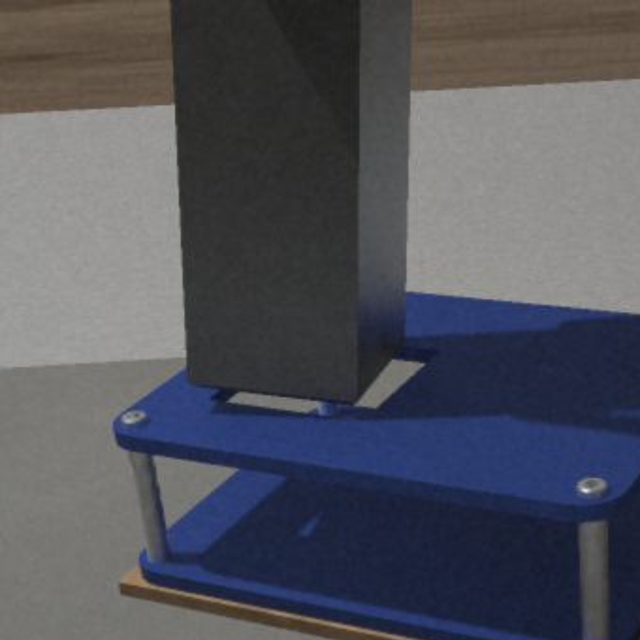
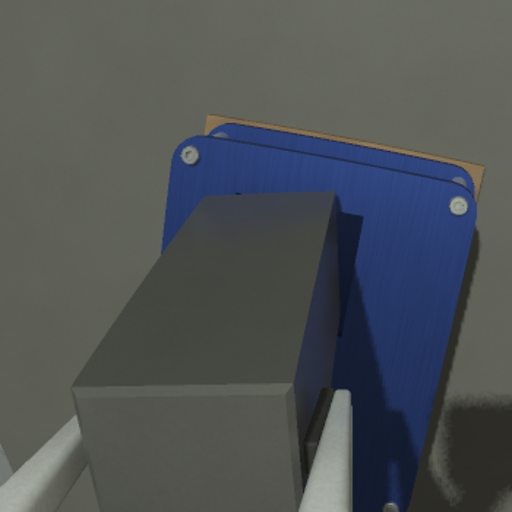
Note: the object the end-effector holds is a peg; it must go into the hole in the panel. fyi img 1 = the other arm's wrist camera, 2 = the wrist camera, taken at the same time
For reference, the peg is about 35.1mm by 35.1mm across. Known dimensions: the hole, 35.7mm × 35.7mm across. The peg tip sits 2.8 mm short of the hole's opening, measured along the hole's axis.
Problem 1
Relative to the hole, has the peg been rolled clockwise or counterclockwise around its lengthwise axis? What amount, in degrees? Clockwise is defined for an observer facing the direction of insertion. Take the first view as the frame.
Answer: Counterclockwise, 11°

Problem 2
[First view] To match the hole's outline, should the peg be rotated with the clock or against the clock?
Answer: with

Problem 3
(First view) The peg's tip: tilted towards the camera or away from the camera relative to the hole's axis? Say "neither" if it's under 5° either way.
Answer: neither

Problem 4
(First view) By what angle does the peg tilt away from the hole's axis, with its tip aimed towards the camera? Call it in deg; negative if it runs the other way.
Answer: +2

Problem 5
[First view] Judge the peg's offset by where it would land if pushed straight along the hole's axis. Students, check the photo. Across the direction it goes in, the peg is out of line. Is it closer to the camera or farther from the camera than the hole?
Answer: Closer

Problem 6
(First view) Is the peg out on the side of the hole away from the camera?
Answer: No

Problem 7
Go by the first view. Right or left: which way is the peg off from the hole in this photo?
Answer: It's off to the left.

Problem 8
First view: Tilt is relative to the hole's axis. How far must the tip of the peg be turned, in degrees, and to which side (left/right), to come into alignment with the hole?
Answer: 6 degrees, right
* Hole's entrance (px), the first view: (326, 374)
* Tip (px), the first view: (299, 368)
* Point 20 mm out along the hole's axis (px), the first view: (315, 282)
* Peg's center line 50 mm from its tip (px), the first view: (297, 120)
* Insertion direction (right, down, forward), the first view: [0.09, 0.86, 0.50]
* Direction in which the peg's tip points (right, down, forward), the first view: [-0.01, 0.89, 0.46]
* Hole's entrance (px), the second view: (289, 265)
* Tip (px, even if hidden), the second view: (274, 253)
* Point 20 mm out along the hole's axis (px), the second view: (274, 287)
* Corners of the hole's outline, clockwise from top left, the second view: (236, 192), (363, 216), (341, 337), (220, 313)
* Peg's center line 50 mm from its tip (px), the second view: (245, 330)
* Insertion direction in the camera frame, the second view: [0.05, -0.42, 0.91]
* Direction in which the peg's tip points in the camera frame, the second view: [-0.03, -0.50, 0.87]
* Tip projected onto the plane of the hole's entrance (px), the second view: (276, 251)
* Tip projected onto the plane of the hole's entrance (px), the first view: (301, 380)

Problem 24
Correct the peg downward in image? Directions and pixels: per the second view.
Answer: Yes

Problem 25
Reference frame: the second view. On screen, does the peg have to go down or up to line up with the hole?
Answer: Down
